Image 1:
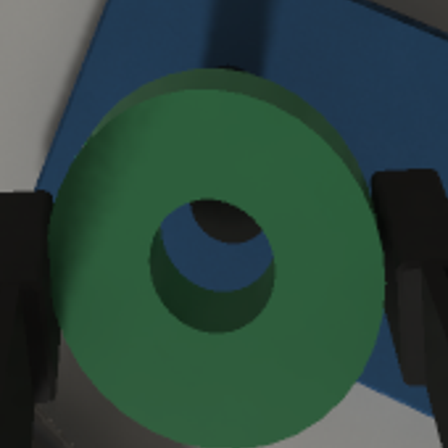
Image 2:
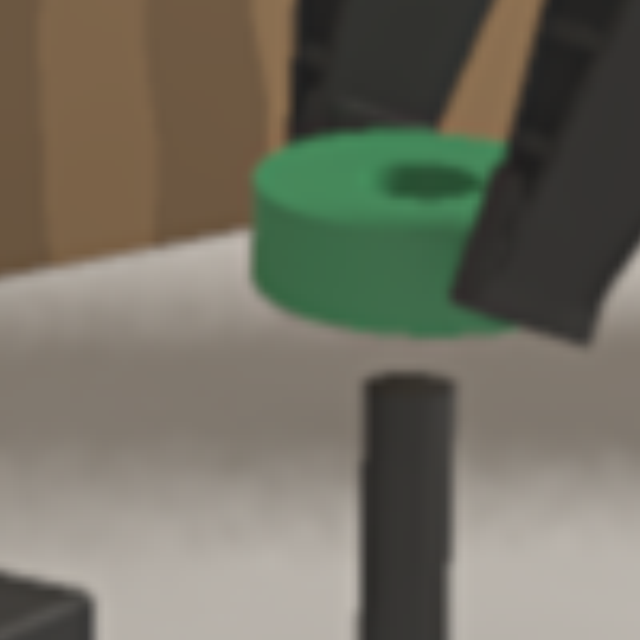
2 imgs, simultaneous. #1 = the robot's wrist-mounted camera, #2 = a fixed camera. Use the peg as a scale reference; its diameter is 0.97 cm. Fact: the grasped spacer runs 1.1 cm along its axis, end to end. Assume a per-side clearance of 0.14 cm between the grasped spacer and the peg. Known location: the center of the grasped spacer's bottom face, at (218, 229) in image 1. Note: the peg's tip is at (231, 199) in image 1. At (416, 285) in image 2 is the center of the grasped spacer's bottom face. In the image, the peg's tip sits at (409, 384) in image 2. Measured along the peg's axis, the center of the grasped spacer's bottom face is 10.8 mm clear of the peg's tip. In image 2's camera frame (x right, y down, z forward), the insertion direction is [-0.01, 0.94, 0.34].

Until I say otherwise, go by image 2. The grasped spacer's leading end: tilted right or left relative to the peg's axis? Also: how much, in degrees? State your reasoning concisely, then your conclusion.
Leading end at (416, 285)
10 mm back along its center line: (421, 189)
If it were straight, that would be at (419, 188)
The difference has a component of 2.1 px right
At about 9.98 px/mm, that's 2.1 / 9.98 = 0.2 mm
Its back end leans asin(0.2 / 10) = 1° that way, so its leading end points left
Final answer: Left, 1°
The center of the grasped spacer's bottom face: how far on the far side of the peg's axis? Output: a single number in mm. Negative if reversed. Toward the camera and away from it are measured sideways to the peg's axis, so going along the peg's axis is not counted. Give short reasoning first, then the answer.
Image 2: leading end at (416, 285), peg at (409, 384)
Image 1: leading end at (218, 229), peg at (231, 199)
Let g be the gap along the axis, d the offset away from image 2's camera, and s the offset to the right in image 2
s ≈ 0.5 mm
In image 2 it looks 10.0 mm out along the axis: 0.96 g + 0.27 d = 10.0
In image 1 it looks -1.4 mm across the axis (right is positive): 0.92 d - 0.39 s = -1.4
Solving: g = 10.8 mm, d = -1.3 mm
Final answer: -1.3
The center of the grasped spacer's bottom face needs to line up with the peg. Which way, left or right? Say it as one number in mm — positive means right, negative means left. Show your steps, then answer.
Leading end at (416, 285), peg at (409, 384)
Gap along the axis ≈ 10.8 mm
Pushed straight on, it lands at (414, 388)
Its miss has a component of 4.9 px right
Scale that way ≈ 9.85 px/mm
Offset = 4.9 / 9.85 = 0.5 mm
Final answer: -0.5
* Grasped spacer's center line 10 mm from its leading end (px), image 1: (212, 262)
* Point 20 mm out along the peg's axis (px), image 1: (232, 261)
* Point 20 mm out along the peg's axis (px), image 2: (414, 192)
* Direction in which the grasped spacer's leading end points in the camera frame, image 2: [-0.03, 0.92, 0.40]
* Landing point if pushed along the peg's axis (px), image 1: (218, 198)
